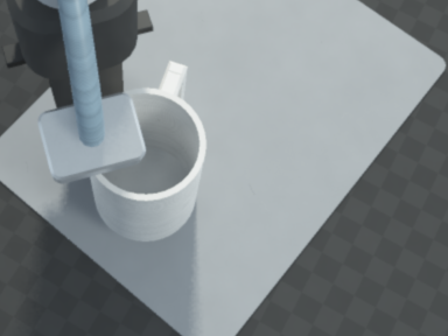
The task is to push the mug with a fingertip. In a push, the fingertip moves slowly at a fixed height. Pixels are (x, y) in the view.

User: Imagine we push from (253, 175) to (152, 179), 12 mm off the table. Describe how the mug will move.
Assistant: It slides along with almost no turn.
